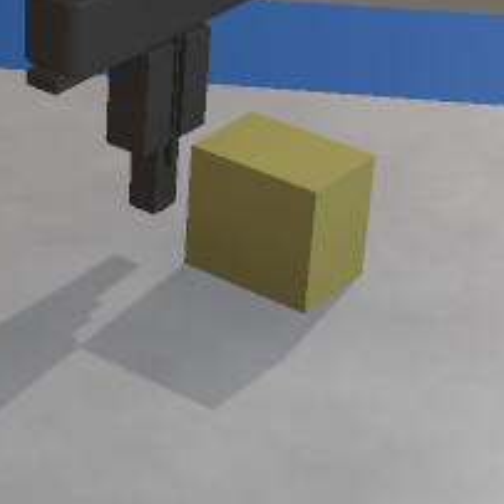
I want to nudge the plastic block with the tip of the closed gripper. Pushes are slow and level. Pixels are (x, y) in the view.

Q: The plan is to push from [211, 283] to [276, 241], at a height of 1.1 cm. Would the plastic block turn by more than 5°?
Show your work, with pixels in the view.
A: In the view, it goes mostly right.
The center of mass is at [277, 210]. Projected to the push's height, it's at [275, 241].
The push's line passes through the center of mass.
Pushing right, through the center of mass, slides it with almost no turn.
Answer: No
